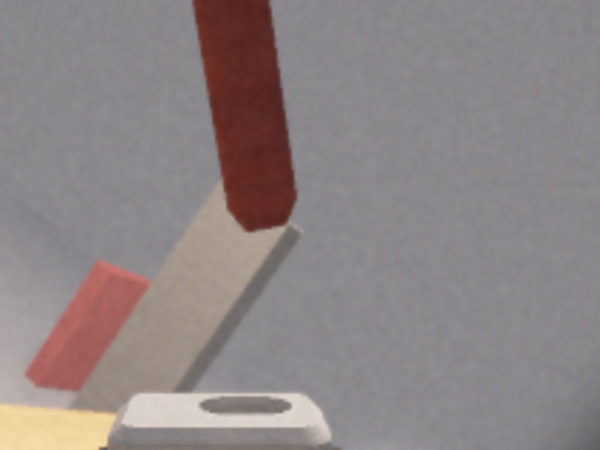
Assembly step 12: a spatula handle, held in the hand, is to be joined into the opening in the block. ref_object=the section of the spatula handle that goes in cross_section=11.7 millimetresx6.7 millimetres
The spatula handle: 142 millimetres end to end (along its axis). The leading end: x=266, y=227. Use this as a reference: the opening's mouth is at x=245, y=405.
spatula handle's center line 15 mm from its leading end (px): x=251, y=134
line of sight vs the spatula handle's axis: 82°
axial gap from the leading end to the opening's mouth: 30 mm
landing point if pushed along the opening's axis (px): x=263, y=404
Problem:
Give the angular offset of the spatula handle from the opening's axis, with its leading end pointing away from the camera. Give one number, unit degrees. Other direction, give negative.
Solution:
+5
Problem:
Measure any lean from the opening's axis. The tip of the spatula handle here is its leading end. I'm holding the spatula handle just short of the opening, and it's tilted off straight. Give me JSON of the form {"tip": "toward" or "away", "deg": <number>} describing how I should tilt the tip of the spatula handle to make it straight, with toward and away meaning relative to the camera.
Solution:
{"tip": "toward", "deg": 5}
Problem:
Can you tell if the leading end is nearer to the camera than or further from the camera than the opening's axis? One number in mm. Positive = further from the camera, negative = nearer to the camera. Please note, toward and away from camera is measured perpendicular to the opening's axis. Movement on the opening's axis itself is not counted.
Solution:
+1
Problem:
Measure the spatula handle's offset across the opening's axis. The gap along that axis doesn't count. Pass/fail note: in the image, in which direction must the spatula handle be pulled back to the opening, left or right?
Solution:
Left
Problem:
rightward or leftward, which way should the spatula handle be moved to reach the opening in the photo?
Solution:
leftward
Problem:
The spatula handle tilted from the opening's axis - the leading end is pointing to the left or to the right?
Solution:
right
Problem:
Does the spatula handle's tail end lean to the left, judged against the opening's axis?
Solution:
yes
